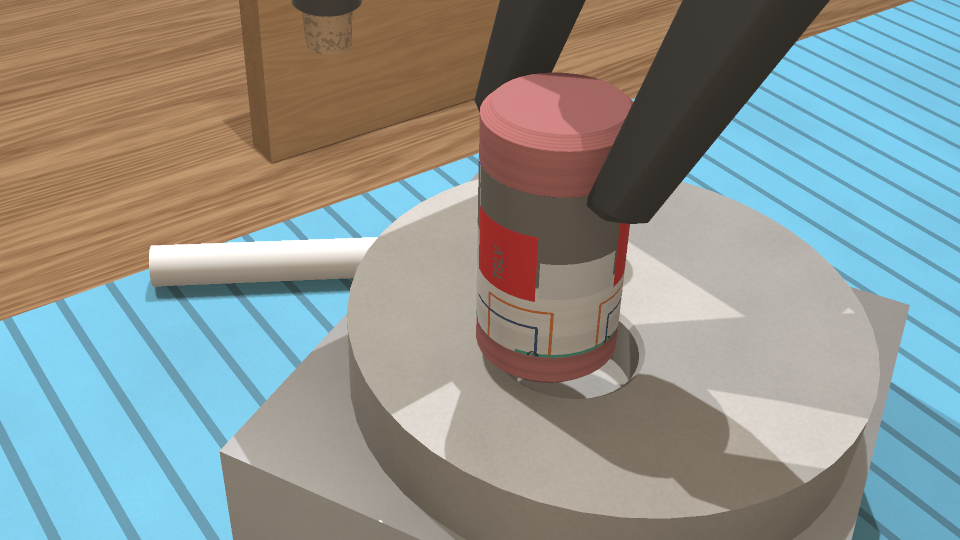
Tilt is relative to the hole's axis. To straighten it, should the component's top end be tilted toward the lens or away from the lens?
Toward the lens, 3 degrees.
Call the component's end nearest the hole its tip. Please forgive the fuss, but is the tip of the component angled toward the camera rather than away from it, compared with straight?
Yes
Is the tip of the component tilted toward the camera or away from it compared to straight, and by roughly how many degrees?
Toward the camera, 3°
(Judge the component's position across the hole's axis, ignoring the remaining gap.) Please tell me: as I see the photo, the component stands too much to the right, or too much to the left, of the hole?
Too much to the left
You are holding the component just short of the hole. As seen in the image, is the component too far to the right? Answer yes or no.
No
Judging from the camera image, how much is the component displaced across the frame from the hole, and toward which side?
4 mm toward the left
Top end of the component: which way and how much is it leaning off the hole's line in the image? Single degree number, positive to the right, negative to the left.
-2°
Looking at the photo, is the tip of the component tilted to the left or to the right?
To the right.
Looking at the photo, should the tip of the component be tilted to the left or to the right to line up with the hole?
To the left.
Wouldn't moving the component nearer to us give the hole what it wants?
No
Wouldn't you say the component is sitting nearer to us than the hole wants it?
Yes
